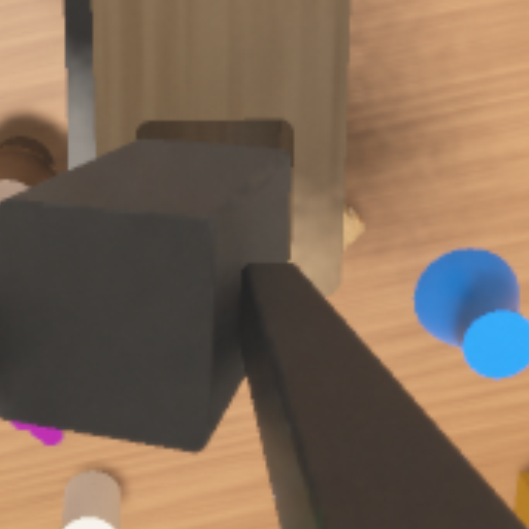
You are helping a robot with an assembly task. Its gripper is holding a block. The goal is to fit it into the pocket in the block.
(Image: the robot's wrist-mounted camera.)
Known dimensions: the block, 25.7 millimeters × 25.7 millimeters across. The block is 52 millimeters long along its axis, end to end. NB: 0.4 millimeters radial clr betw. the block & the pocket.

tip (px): [207, 223]
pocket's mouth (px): [214, 195]
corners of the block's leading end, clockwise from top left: [132, 137], [291, 149], [285, 313], [128, 293]
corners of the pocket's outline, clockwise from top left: [135, 121], [294, 119], [291, 266], [137, 268]
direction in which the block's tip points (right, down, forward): [0.31, -0.05, 0.95]
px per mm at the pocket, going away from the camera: 5.6
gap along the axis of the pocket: 12 mm
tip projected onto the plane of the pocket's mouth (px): [202, 195]
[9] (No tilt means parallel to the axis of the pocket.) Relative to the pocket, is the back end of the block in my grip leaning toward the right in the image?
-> No
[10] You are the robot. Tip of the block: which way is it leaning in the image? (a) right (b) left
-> a
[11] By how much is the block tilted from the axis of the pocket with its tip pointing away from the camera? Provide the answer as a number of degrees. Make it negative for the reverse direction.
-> +13
